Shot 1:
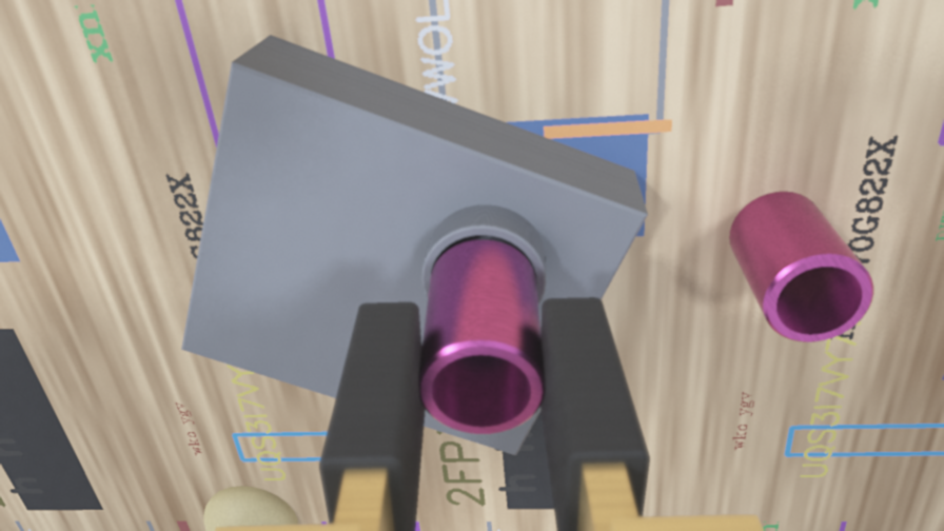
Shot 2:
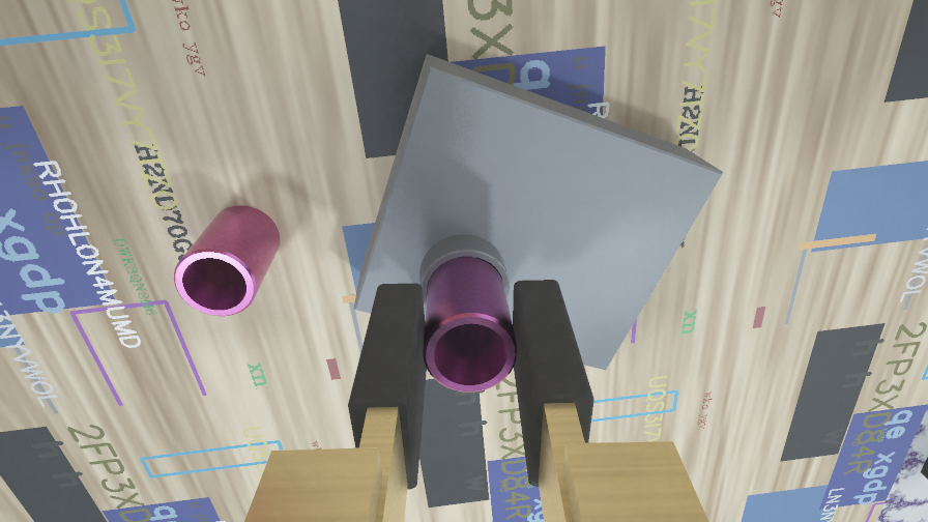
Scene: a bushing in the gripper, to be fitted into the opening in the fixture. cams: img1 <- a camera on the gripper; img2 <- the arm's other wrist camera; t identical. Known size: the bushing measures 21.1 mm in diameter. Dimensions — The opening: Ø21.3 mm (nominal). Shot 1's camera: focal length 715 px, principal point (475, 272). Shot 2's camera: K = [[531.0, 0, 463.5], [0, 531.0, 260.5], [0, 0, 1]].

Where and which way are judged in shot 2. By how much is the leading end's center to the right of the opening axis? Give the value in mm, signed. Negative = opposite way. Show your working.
Leading end at (465, 292), opening at (465, 290)
Gap along the axis ≈ 1.0 mm
Pushed straight in, it lands at (465, 290)
Its miss has a component of 0.1 px to the right
Scale that way ≈ 3.63 px/mm
Offset = 0.1 / 3.63 = 0.0 mm
Answer: 0.0
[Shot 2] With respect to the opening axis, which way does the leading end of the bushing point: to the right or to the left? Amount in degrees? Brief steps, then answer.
Leading end at (465, 292)
30 mm back along its center line: (470, 355)
If it were straight, that would be at (477, 362)
The difference has a component of 5.7 px to the left
At about 4.49 px/mm, that's 5.7 / 4.49 = 1.3 mm
Its back end leans asin(1.3 / 30) = 2° that way, so its leading end points to the right
Answer: 2° right
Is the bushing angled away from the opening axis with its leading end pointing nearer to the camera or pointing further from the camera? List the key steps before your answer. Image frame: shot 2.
If it were straight, the bushing would be seen about 32° from end-on
It's seen about 28° from end-on
Its back end leans 32 - 28 = 4° nearer to the camera, so its leading end points further from the camera
Answer: further
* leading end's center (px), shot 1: (483, 284)
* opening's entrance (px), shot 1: (483, 282)
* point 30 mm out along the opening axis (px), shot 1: (472, 377)
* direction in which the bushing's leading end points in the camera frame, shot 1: [0.02, -0.57, 0.82]
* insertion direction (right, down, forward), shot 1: [0.07, -0.51, 0.86]
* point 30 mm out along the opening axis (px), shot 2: (477, 359)
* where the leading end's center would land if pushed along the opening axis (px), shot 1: (483, 282)
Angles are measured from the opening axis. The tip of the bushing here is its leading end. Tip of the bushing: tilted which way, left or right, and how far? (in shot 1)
3° to the left
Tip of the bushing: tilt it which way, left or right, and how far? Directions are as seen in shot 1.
3° to the right
